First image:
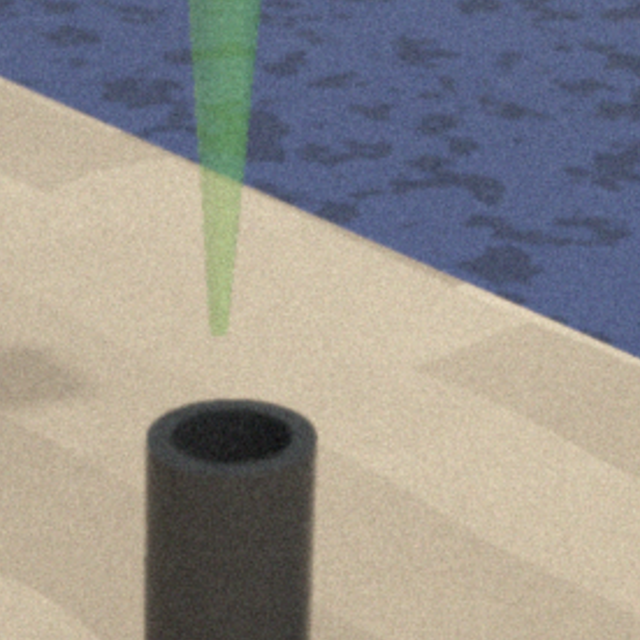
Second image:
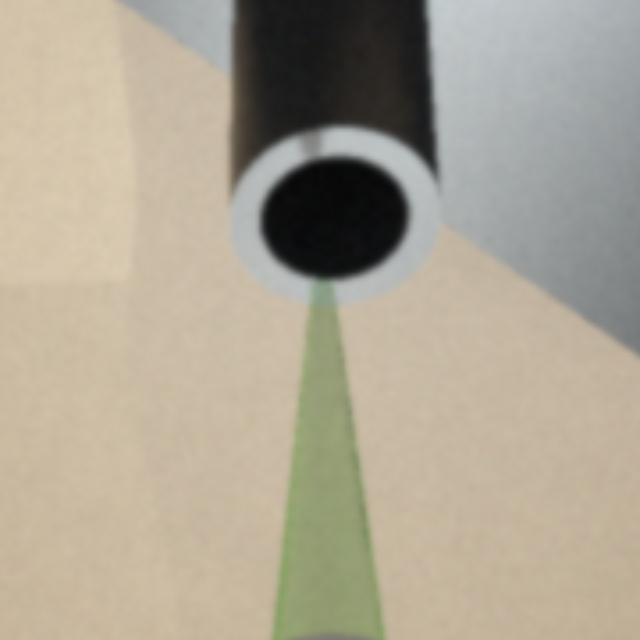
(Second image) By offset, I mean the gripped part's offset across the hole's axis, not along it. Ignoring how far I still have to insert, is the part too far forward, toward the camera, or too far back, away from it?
It's too far forward.
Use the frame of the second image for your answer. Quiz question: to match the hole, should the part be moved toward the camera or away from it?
Away from it
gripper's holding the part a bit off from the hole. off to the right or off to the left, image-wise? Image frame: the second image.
to the left
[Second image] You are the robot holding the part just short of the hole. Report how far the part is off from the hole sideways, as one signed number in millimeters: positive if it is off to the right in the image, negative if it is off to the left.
-0.8 mm
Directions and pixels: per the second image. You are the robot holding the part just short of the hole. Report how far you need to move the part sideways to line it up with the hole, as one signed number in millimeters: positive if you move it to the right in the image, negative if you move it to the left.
+0.8 mm
